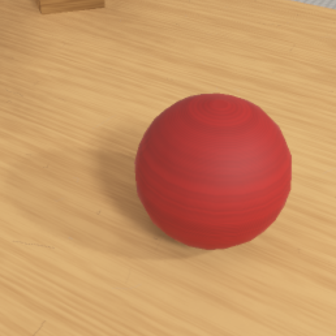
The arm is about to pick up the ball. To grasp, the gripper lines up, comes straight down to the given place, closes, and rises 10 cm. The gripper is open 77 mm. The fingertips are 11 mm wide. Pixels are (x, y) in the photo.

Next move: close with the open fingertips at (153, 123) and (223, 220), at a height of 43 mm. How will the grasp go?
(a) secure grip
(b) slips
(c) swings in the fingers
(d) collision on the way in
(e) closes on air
a
